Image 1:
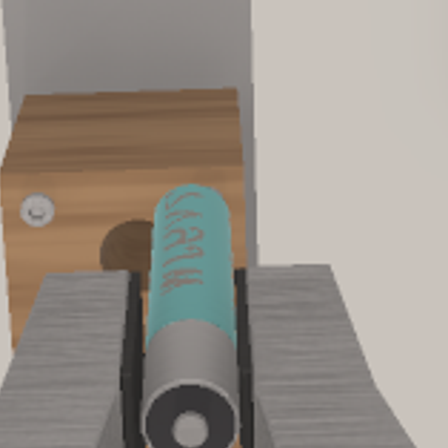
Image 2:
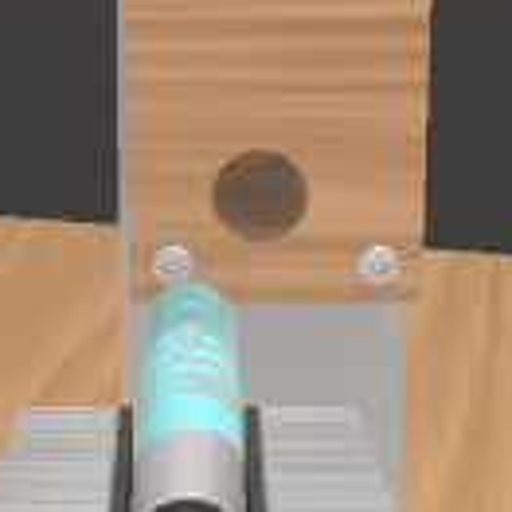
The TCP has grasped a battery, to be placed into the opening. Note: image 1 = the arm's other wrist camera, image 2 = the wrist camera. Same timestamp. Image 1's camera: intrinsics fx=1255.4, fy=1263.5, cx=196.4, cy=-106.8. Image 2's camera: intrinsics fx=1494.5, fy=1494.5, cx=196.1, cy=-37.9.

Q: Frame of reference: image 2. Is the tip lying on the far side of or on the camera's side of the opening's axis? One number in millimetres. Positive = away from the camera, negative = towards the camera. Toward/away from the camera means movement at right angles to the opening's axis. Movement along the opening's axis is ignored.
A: 11.1

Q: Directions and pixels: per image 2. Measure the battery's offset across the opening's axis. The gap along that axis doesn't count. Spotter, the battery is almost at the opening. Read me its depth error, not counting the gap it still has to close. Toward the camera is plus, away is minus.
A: -11.1 mm
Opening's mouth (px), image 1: (138, 255)
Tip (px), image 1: (192, 217)
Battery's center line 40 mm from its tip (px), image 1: (190, 401)
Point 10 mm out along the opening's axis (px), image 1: (135, 293)
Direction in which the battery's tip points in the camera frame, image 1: [0.00, -0.24, 0.97]
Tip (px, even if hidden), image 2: (190, 323)
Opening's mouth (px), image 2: (259, 196)
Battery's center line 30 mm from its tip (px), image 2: (189, 463)
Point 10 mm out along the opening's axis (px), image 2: (263, 228)
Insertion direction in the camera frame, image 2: [0.00, -0.21, 0.98]
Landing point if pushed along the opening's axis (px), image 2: (190, 285)
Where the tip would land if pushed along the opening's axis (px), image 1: (192, 182)
